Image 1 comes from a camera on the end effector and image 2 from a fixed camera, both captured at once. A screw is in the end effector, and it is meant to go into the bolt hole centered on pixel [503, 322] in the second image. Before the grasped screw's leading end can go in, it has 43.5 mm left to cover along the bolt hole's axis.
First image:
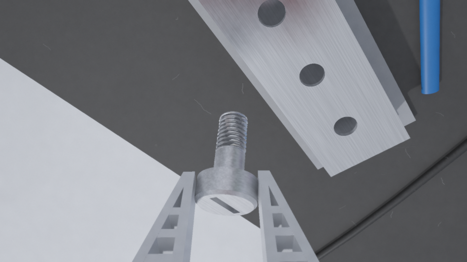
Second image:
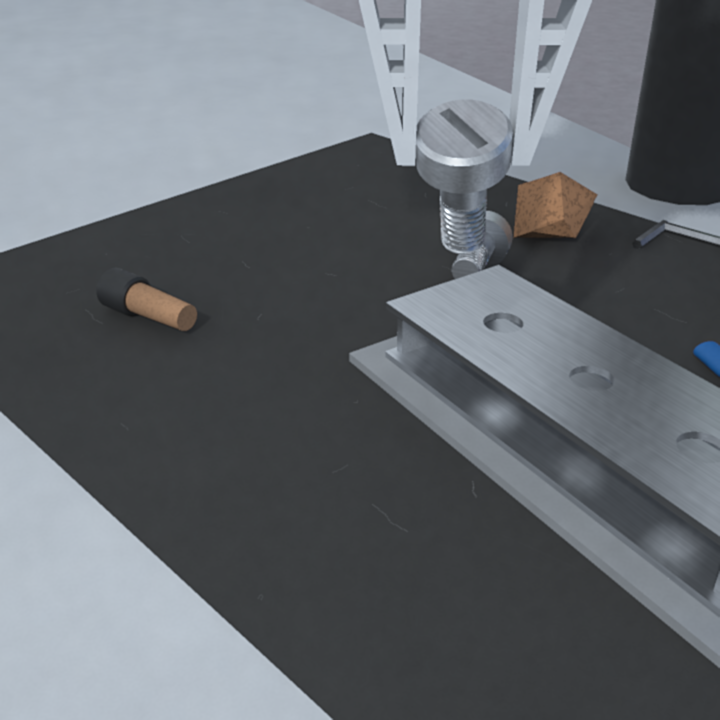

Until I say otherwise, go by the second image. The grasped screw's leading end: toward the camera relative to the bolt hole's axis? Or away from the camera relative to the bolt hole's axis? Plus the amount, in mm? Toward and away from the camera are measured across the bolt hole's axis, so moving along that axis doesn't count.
32.2 mm toward
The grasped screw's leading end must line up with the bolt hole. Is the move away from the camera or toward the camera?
Away
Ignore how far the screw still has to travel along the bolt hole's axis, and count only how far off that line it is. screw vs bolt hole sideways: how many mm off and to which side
13.8 mm, left
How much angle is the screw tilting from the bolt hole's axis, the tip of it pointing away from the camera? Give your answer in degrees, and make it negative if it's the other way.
23
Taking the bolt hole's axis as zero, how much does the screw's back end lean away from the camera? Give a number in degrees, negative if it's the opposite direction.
-23
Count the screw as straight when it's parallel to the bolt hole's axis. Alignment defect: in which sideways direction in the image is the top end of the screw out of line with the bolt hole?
Left
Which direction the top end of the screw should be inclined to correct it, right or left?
It should be inclined to the right.
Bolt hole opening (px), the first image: [271, 13]
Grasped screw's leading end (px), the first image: [233, 119]
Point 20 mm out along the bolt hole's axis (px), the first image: [276, 28]
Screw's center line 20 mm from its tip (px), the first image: [229, 161]
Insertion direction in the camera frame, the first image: [-0.01, -0.57, 0.82]
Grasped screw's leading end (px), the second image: [463, 238]
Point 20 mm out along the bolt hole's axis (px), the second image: [508, 267]
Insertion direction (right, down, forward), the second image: [0.00, 0.84, 0.54]
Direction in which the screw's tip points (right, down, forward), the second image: [0.10, 0.56, 0.82]
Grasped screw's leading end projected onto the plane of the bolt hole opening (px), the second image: [453, 373]
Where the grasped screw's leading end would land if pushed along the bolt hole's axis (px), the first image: [233, 72]
